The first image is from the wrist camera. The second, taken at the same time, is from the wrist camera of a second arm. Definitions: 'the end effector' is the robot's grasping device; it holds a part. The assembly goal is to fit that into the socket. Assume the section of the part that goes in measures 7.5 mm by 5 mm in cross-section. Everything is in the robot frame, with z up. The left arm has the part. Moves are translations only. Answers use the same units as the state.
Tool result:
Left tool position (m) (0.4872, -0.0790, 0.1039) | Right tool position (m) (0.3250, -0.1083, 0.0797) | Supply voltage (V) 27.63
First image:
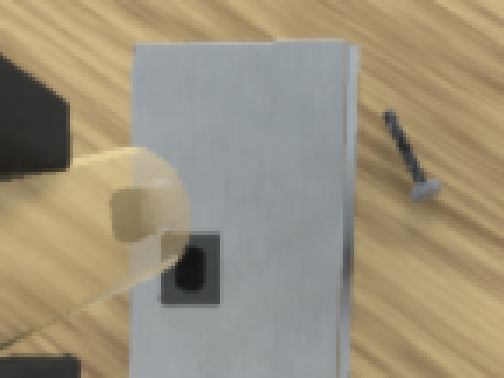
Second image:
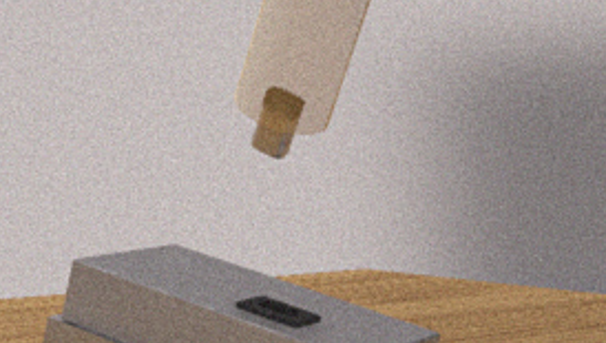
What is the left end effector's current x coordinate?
0.4872 m
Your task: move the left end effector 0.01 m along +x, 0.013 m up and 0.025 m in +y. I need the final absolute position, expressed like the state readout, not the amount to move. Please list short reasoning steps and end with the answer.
Now at (0.4872, -0.0790, 0.1039)
Move by (0.0100, 0.0250, 0.0130)
x: 0.4872 + 0.0100 = 0.4972
y: -0.0790 + 0.0250 = -0.0540
z: 0.1039 + 0.0130 = 0.1169
Answer: (0.4972, -0.0540, 0.1169)
